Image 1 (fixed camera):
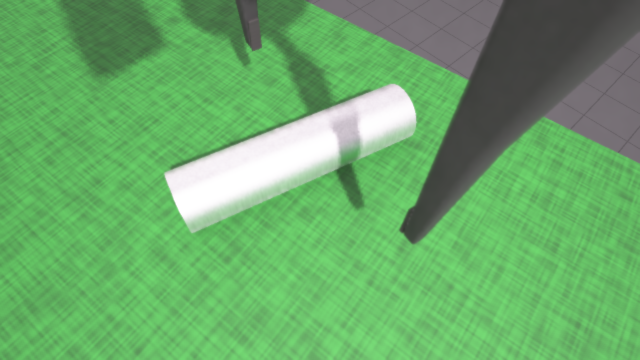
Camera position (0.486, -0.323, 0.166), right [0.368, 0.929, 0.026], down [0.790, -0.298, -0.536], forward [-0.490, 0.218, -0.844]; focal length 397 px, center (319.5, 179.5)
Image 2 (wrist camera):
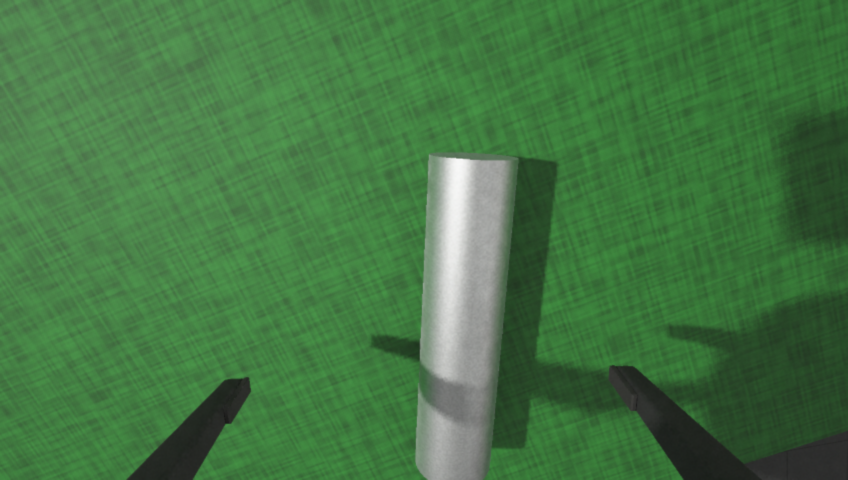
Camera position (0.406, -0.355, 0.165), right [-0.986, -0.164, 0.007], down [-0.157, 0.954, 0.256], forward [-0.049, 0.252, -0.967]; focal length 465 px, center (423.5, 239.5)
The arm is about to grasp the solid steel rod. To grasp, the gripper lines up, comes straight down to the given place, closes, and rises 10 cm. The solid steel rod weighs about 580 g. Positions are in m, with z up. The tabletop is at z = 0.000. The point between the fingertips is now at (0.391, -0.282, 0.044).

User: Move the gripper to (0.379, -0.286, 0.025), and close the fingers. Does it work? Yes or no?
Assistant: No

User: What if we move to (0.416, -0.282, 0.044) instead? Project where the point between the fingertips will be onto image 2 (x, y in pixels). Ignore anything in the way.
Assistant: (346, 366)

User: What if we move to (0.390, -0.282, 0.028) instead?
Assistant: (431, 351)

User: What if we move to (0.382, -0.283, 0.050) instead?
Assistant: (462, 390)

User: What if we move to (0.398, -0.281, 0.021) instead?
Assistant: (407, 339)
